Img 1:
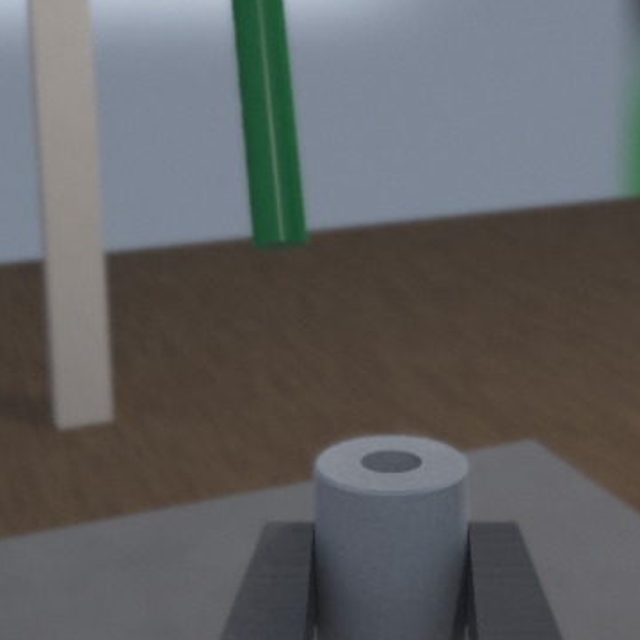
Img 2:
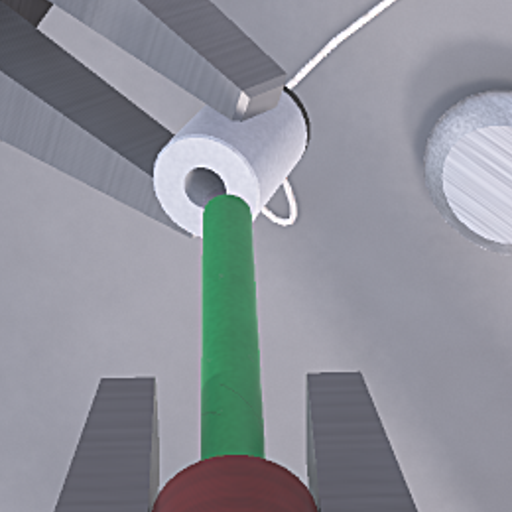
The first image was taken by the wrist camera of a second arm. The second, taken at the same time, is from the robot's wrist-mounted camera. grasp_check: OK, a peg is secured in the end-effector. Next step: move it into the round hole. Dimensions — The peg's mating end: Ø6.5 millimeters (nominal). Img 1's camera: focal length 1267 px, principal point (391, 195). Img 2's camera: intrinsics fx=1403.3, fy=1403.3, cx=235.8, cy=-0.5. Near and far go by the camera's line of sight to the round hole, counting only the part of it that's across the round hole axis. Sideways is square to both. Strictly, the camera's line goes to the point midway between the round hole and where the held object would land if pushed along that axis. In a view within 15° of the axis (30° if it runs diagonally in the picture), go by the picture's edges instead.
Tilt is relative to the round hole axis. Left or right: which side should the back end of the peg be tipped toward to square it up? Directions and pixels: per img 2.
Left
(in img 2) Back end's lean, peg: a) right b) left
a
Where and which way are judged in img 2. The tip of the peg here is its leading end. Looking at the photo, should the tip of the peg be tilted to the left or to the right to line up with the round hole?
To the right.
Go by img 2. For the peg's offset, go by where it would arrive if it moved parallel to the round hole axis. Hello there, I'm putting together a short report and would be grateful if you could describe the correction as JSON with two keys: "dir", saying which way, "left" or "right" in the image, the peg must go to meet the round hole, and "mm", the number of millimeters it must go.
{"dir": "left", "mm": 4.9}
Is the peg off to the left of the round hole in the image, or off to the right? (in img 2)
It's off to the right.
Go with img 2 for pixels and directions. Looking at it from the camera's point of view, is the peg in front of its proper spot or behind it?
front
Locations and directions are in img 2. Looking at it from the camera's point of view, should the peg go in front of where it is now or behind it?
behind
